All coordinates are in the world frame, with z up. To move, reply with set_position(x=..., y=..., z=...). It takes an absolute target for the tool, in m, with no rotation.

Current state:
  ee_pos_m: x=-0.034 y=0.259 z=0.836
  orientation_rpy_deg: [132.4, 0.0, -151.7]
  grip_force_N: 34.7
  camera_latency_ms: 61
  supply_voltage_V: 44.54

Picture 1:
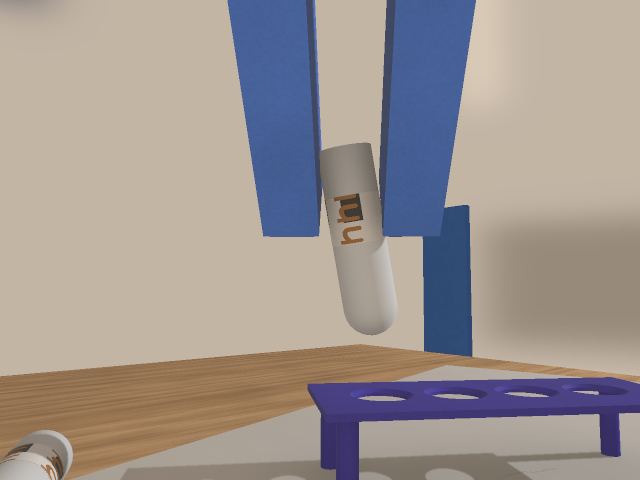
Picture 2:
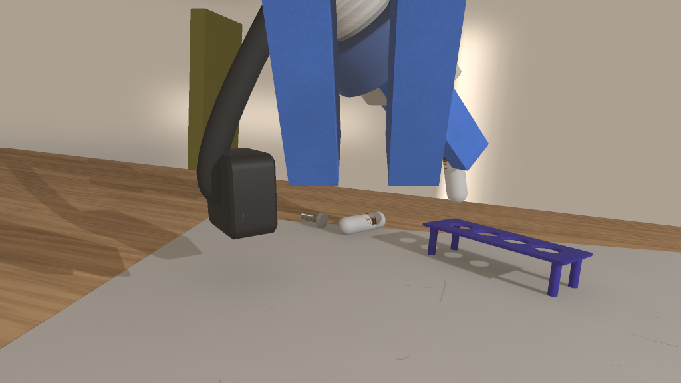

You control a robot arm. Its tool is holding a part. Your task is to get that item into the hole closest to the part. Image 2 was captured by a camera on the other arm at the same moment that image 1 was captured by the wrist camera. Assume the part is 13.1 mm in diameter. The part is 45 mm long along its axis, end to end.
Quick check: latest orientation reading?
[132.4, 0.0, -151.7]
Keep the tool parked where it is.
set_position(x=-0.034, y=0.259, z=0.836)
